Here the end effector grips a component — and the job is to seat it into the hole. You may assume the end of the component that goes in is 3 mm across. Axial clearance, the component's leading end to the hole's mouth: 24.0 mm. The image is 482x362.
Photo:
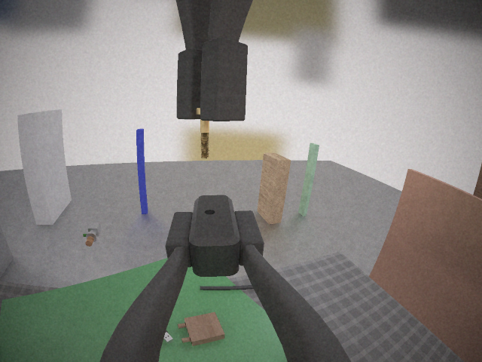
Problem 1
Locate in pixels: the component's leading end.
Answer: [205, 157]
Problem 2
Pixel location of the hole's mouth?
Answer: [209, 212]
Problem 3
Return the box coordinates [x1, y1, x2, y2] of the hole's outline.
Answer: [204, 209, 215, 214]
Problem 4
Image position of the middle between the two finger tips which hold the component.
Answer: [208, 119]
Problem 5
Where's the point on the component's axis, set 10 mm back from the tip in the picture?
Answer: [204, 127]
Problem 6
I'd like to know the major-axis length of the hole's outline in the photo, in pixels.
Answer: 10 px
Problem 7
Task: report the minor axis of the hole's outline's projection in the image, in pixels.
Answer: 5 px
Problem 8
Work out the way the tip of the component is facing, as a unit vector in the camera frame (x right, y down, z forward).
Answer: [-0.03, 0.94, 0.33]
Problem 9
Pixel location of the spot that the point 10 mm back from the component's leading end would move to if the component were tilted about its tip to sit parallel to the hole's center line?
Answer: [204, 127]
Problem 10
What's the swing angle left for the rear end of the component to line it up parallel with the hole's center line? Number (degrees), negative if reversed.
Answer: 0
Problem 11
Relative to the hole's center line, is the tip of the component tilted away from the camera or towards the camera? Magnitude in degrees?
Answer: 0 deg
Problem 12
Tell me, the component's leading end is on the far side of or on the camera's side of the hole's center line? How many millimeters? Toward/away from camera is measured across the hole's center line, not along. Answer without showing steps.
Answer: Camera's side, 7.1 mm
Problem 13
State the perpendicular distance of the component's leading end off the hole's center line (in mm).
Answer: 7.2 mm
